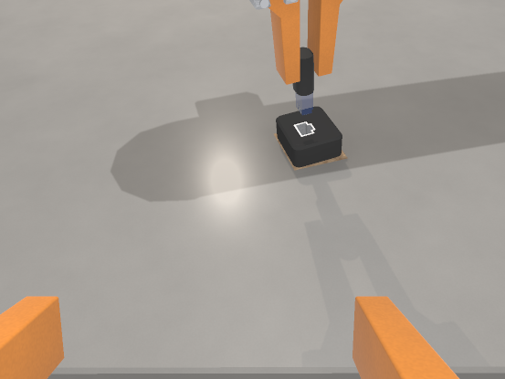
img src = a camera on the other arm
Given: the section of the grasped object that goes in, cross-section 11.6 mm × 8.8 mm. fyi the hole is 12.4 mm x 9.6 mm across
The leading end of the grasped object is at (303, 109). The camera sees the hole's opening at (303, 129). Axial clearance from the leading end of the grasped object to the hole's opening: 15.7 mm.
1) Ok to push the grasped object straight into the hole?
Yes. It's lined up and straight, so slide it straight in.
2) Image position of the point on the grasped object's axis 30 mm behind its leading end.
(302, 68)
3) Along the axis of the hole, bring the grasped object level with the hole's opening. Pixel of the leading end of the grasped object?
(304, 129)
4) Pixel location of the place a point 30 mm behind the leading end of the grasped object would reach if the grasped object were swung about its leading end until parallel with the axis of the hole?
(302, 68)
